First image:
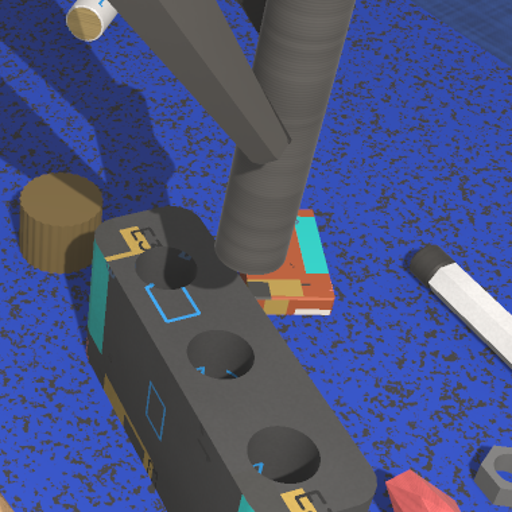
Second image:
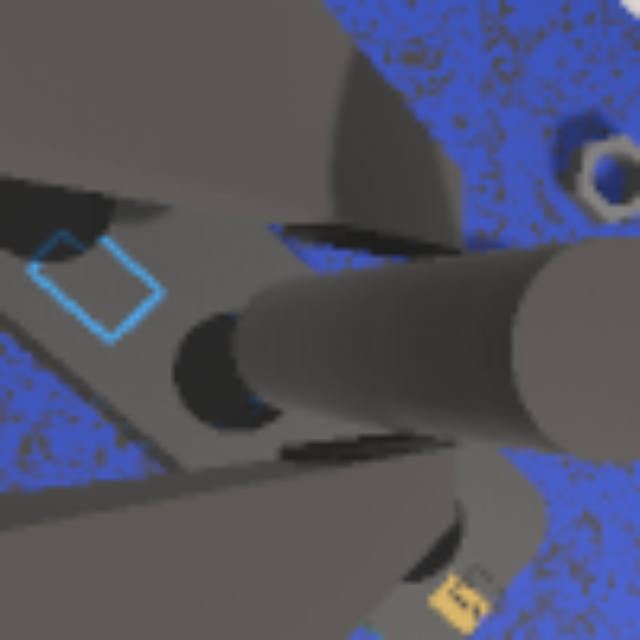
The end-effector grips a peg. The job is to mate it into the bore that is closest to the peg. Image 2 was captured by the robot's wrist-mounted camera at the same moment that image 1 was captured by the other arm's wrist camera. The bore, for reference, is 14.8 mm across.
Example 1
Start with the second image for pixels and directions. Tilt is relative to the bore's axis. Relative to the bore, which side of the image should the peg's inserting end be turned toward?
Right

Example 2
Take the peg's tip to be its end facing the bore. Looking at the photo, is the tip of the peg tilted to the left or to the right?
To the left.

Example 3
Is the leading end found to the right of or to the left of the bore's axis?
right

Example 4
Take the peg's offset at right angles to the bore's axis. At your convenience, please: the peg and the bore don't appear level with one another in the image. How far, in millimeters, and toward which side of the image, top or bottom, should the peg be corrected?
Toward the bottom, 3.5 mm
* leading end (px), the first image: (250, 250)
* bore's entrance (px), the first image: (220, 354)
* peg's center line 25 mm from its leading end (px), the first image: (272, 157)
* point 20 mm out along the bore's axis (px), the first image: (232, 290)
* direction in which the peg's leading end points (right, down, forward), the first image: [0.00, 0.71, 0.71]
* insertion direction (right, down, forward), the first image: [0.03, 0.72, 0.70]
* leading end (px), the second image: (305, 345)
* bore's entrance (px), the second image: (237, 372)
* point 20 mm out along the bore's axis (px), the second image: (273, 376)
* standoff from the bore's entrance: 29.4 mm
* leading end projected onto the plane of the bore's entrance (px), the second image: (247, 343)
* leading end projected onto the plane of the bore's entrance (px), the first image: (231, 345)
